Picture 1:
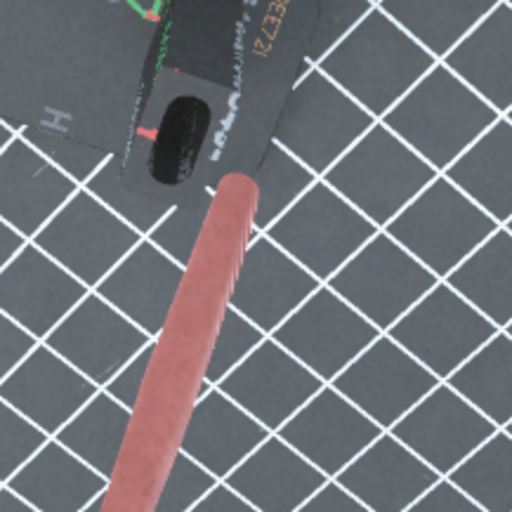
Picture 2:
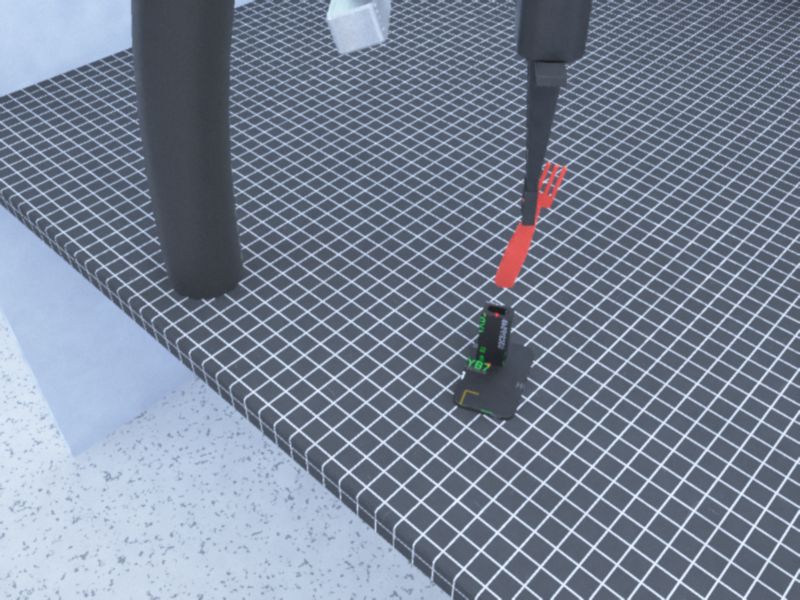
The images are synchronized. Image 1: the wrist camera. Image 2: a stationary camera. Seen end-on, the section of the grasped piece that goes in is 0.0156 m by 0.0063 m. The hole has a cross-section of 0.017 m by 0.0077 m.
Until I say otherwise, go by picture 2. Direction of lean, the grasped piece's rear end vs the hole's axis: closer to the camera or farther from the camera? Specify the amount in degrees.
closer, 9°
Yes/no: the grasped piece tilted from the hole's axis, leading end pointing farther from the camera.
yes
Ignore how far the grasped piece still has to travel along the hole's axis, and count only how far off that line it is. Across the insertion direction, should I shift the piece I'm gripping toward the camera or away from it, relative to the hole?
I should shift it toward the camera.
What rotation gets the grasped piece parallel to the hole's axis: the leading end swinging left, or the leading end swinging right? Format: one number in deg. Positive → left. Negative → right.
-9
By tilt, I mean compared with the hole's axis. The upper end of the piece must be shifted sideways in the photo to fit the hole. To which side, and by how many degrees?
Left, 9°
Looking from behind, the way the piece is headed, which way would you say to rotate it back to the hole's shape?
Clockwise.
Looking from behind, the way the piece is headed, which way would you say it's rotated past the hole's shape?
Counterclockwise.
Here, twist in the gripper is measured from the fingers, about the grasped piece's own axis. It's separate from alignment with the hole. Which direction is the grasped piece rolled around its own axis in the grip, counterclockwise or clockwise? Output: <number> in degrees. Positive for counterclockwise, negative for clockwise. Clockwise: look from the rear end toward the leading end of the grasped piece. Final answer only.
-6
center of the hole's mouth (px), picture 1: (179, 140)
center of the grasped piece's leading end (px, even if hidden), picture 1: (238, 200)
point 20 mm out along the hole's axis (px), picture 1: (171, 195)
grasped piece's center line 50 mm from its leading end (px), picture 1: (158, 423)
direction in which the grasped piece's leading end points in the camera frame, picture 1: [0.25, -0.43, 0.87]
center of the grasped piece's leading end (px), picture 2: (502, 285)
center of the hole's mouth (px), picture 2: (498, 310)
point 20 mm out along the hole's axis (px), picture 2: (500, 291)
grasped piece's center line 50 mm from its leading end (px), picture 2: (519, 245)
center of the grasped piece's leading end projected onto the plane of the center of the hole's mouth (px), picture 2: (500, 301)
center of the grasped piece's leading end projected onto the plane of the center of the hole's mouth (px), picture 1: (240, 153)
